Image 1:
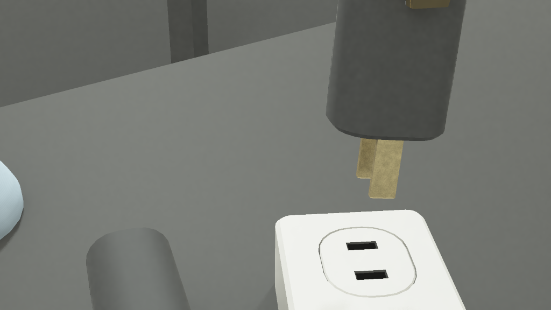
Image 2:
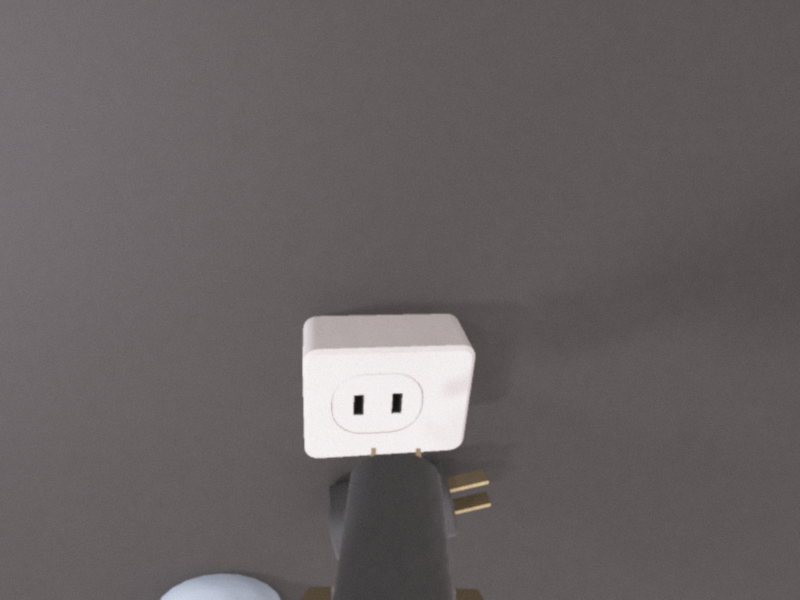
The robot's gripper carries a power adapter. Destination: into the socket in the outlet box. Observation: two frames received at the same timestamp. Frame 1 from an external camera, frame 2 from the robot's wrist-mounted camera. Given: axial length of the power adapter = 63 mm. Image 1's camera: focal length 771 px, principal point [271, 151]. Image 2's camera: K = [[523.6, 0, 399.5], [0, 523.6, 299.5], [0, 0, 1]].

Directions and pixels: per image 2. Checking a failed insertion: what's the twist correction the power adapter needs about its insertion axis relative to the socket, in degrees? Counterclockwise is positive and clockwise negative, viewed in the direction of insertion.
-2°
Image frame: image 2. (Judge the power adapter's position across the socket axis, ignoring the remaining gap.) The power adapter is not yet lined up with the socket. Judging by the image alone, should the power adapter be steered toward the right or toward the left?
Toward the left
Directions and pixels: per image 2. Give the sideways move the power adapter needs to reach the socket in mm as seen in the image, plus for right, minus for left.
-2.3 mm
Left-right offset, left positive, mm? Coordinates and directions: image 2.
-2.3 mm
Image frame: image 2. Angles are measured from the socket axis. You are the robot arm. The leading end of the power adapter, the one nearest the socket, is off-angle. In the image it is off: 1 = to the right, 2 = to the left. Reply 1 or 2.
1
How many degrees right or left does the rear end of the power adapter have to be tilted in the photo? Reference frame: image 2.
8° right.
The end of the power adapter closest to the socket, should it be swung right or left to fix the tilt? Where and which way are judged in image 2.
It should be swung left.
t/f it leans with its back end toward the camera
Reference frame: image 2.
true
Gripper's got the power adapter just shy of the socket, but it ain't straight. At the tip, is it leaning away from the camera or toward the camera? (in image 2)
Away
